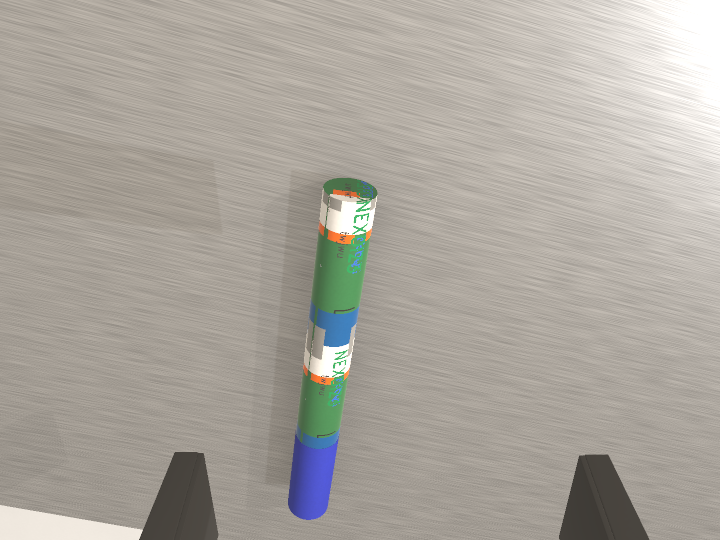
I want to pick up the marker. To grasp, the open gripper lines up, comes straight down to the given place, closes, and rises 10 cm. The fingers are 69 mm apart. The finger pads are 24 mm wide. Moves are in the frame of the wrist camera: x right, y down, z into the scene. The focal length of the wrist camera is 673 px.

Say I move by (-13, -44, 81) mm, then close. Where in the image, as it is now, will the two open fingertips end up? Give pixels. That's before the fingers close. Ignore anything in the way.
(227, 268) and (447, 269)

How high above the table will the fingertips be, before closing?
8 mm

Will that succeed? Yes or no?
Yes
